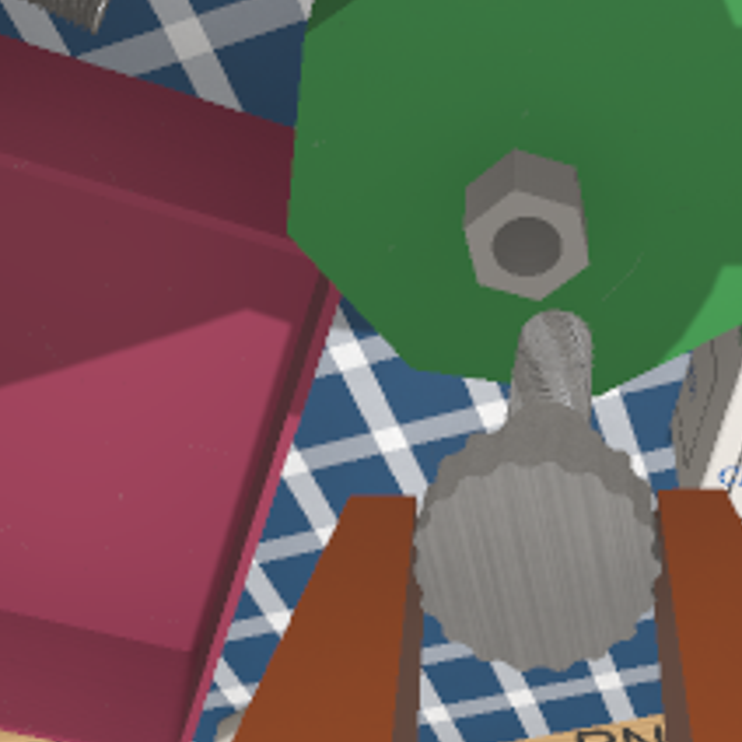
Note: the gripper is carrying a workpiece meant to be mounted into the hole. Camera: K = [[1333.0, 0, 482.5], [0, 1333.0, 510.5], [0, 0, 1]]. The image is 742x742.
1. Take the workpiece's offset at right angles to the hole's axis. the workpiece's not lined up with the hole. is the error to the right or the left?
to the right

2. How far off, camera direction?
4 mm too close to the camera.

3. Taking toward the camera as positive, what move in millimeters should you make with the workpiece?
-4 mm

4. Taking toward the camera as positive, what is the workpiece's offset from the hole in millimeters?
4 mm

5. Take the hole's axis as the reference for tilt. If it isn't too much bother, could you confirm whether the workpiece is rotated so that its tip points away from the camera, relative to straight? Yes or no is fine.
Yes

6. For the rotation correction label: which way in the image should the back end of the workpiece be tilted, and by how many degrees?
Right, 3°

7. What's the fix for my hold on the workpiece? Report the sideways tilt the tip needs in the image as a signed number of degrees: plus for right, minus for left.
-3°

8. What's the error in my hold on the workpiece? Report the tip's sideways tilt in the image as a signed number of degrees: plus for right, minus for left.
3°
